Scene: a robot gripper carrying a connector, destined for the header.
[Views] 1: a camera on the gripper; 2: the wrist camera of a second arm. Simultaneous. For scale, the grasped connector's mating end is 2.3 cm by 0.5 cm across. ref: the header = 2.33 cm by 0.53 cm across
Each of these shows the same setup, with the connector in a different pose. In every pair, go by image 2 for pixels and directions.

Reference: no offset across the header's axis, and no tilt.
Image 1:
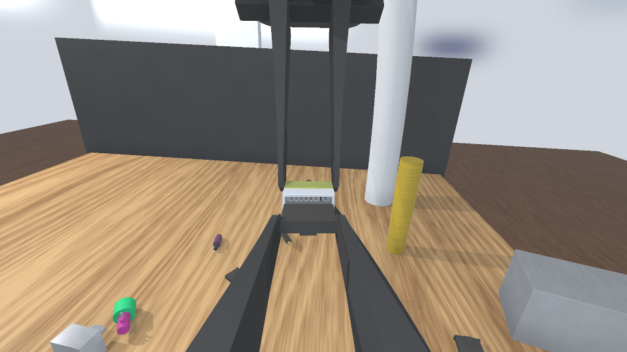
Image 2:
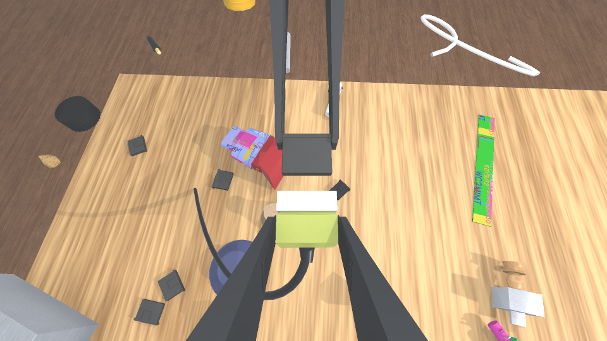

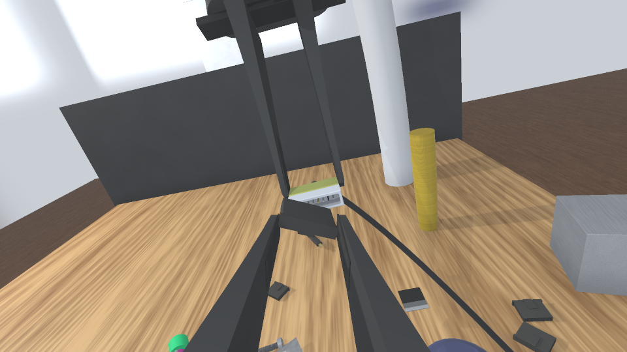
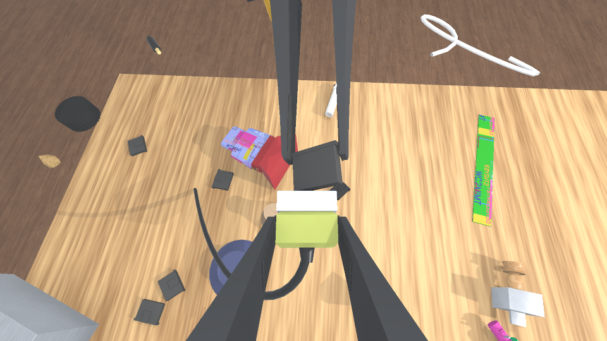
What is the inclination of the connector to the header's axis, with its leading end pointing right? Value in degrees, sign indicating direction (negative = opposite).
+3.4
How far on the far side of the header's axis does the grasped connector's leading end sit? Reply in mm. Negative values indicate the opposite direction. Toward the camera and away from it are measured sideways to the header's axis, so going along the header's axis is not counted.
0
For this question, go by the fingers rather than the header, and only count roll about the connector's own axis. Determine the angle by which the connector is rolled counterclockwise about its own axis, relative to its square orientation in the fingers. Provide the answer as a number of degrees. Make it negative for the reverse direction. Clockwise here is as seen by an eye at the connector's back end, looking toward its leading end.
-15.9
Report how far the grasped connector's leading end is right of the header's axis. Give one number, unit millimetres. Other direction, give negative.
+5
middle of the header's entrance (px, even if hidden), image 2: (306, 192)
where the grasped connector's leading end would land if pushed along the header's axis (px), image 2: (317, 192)

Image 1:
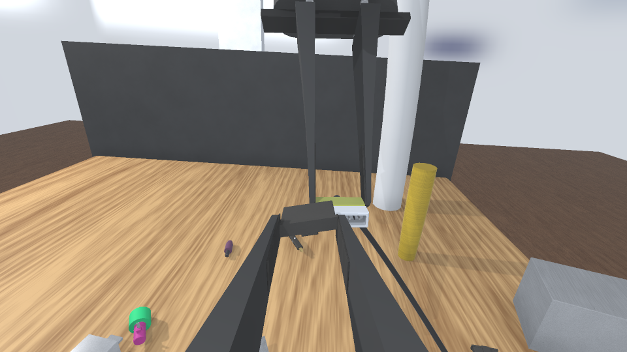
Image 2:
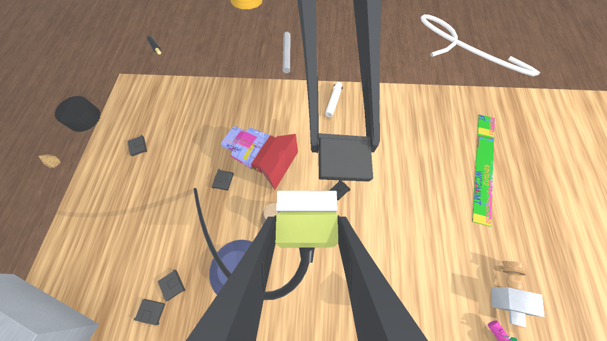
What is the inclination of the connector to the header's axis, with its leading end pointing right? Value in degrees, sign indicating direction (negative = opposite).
0.0
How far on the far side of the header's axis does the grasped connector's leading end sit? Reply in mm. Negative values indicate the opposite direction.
-7
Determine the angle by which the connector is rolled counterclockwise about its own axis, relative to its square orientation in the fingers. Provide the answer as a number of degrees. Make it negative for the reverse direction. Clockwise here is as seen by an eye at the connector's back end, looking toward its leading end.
+9.2
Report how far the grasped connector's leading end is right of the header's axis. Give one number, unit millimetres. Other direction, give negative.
+17
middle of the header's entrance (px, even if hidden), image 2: (306, 192)
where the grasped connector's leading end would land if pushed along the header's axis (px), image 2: (346, 188)
